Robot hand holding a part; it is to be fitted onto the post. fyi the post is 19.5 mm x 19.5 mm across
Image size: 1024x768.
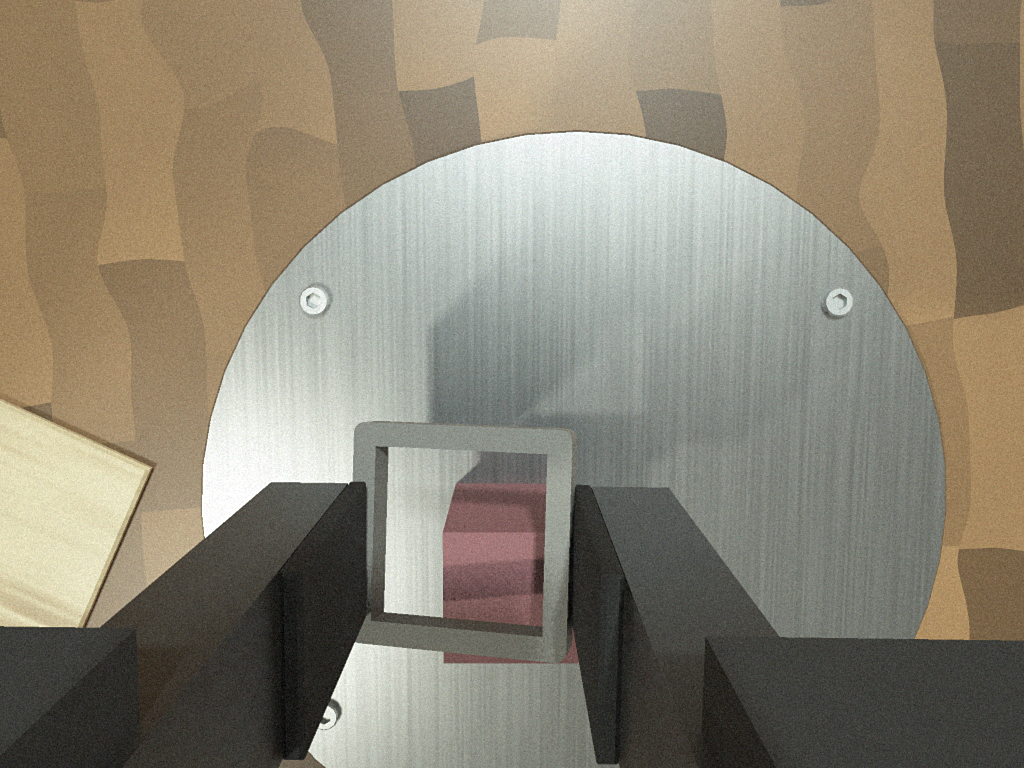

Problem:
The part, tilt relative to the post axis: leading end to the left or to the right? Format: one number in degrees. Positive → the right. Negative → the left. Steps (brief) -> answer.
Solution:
Leading end at (467, 533)
10 mm back along its center line: (444, 546)
If it were straight, that would be at (463, 556)
The difference has a component of 19.3 px to the left
At about 8.07 px/mm, that's 19.3 / 8.07 = 2.4 mm
Its tail end leans asin(2.4 / 10) = 14° that way, so its leading end points to the right
So: +14

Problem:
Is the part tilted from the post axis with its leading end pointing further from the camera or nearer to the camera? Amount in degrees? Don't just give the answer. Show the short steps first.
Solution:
Leading end at (467, 533)
10 mm back along its center line: (444, 546)
If it were straight, that would be at (463, 556)
The difference has a component of 7.9 px nearer to the camera
At about 7.83 px/mm, that's 7.9 / 7.83 = 1.0 mm
Its tail end leans asin(1.0 / 10) = 6° that way, so its leading end points further from the camera
So: Further, 6°

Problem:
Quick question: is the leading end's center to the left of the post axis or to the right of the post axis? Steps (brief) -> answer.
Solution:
Leading end at (467, 533), post at (511, 598)
Gap along the axis ≈ 6.4 mm
Pushed straight on, it lands at (469, 520)
Its miss has a component of 47.2 px to the left
Scale that way ≈ 7.01 px/mm
Offset = 47.2 / 7.01 = 6.7 mm
So: Left

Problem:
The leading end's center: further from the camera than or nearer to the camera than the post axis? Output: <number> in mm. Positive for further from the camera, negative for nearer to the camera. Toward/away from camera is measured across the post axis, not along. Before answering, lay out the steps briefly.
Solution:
Leading end at (467, 533), post at (511, 598)
Gap along the axis ≈ 6.4 mm
Pushed straight on, it lands at (469, 520)
Its miss has a component of 74.5 px nearer to the camera
Scale that way ≈ 6.8 px/mm
Offset = 74.5 / 6.8 = 11.0 mm
So: -11.0

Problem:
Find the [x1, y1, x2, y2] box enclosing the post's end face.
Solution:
[442, 532, 579, 663]

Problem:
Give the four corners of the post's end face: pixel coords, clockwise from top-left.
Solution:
(442, 532), (579, 532), (578, 663), (443, 663)

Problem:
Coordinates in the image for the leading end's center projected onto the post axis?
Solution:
(511, 615)
